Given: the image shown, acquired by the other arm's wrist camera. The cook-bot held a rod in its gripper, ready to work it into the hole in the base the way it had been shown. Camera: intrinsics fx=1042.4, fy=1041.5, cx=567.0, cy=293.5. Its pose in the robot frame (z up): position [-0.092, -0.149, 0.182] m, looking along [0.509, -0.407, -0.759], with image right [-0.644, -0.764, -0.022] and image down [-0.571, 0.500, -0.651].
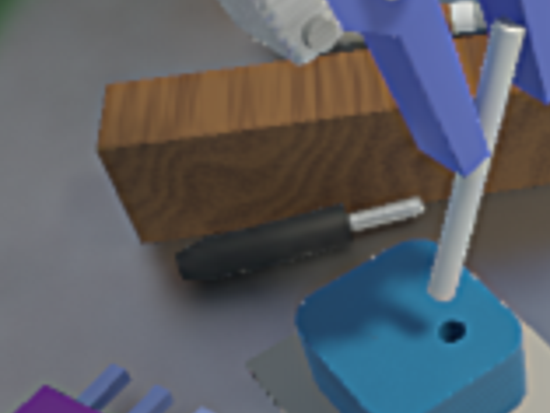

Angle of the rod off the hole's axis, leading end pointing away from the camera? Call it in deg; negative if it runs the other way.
-10
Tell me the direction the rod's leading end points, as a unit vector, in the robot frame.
[0.02, 0.36, -0.93]
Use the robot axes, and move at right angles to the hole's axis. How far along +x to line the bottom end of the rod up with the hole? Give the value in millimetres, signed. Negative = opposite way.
-2
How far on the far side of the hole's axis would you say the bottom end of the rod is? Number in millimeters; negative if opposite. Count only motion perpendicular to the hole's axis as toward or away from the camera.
+1
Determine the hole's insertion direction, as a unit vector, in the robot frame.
[0.00, 0.00, -1.00]
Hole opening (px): (451, 330)
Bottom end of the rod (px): (440, 293)
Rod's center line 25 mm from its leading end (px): (468, 183)
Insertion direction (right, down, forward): [0.02, 0.65, 0.76]
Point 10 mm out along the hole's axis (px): (445, 297)
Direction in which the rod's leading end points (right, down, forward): [-0.27, 0.78, 0.57]
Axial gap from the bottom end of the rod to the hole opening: 10 mm
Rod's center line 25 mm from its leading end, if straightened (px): (424, 199)
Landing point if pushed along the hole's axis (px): (446, 326)
